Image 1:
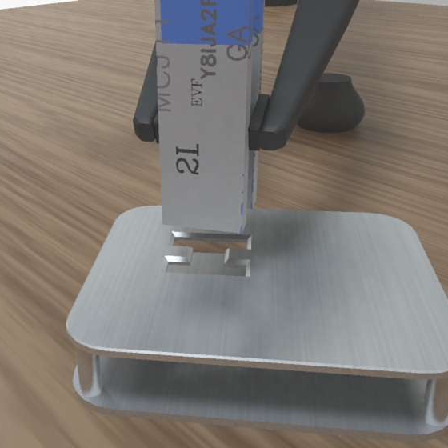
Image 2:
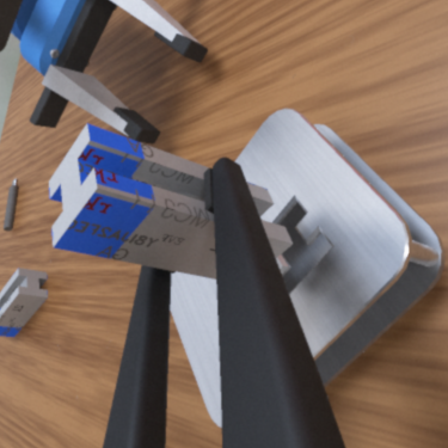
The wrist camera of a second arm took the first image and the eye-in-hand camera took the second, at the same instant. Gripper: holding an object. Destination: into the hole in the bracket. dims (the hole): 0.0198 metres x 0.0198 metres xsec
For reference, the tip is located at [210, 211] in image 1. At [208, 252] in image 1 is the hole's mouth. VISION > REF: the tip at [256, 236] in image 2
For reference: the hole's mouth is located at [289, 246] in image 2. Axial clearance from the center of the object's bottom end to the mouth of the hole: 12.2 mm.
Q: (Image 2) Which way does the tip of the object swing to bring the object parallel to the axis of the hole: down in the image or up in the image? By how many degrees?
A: 0°

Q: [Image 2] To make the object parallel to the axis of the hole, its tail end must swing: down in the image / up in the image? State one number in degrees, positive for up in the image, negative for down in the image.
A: 0

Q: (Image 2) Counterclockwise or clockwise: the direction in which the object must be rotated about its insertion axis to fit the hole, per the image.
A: counterclockwise

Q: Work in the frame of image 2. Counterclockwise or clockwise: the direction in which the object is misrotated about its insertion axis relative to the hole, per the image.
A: clockwise

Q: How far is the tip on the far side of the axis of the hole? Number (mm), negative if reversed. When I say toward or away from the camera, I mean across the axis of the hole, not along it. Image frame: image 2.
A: +1.4

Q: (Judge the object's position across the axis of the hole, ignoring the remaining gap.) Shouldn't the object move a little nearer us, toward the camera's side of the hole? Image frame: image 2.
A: Yes
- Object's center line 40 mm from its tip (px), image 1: [211, 45]
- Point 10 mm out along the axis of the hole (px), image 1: [208, 217]
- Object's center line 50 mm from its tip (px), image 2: [93, 191]
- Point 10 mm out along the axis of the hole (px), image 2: [265, 239]
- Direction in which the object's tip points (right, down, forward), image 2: [0.78, 0.25, 0.57]
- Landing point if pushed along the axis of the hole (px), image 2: [286, 244]
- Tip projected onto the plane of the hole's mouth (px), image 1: [210, 255]
